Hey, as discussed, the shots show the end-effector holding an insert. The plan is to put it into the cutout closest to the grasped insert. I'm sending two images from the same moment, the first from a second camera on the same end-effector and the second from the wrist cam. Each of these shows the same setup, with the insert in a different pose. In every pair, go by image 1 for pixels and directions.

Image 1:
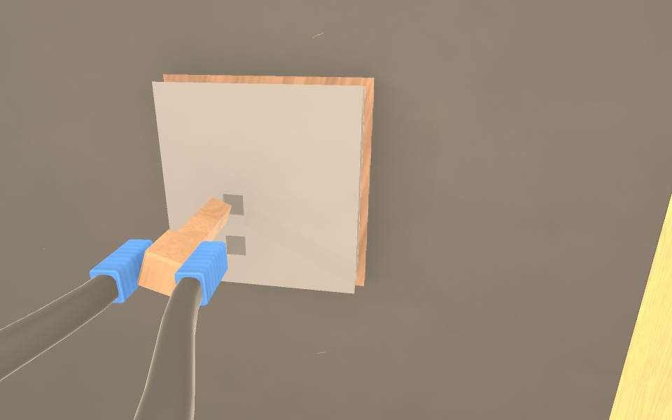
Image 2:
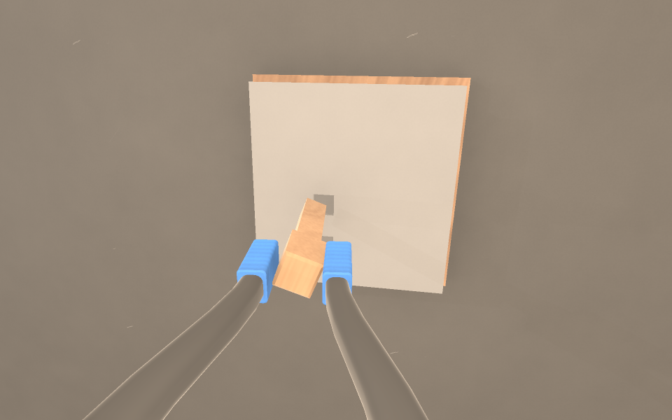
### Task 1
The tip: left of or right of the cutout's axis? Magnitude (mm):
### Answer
3.6 mm left
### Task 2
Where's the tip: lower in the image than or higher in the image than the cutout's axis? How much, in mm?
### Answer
0.5 mm lower
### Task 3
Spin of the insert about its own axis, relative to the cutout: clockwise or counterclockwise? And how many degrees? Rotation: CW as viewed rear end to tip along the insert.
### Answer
22° clockwise
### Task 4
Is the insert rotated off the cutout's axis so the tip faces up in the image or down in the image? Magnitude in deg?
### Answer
3° up
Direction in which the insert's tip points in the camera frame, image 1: [0.03, -0.36, 0.93]

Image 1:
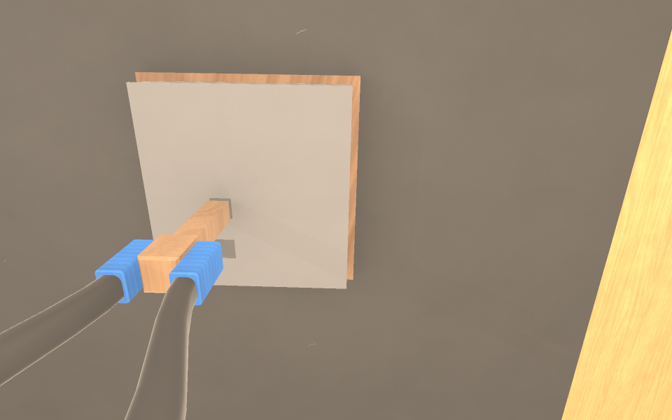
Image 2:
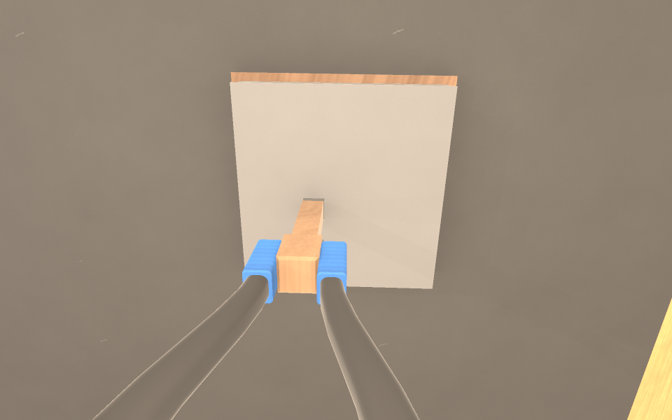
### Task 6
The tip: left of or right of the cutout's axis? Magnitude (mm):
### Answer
0.0 mm
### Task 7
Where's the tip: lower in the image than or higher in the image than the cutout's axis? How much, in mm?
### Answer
0.0 mm
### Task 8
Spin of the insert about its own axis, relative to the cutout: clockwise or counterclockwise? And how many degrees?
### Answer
0°
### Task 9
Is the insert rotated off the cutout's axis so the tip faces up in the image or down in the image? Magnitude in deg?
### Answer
0°
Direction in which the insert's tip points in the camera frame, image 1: [0.03, -0.36, 0.93]
